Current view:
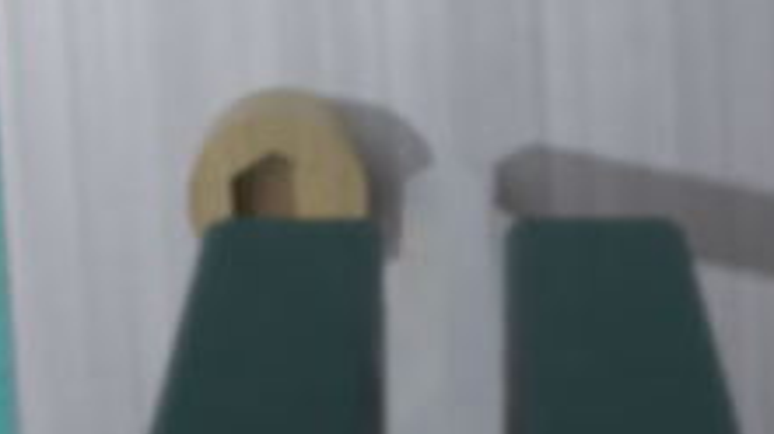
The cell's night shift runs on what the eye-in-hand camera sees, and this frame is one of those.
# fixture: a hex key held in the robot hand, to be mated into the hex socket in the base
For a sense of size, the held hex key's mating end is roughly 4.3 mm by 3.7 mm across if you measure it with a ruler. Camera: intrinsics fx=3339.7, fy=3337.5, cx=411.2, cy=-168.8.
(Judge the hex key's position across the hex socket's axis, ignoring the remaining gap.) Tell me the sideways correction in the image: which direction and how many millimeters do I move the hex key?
Left, 7.9 mm
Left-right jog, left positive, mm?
7.9 mm
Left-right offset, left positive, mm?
-7.9 mm
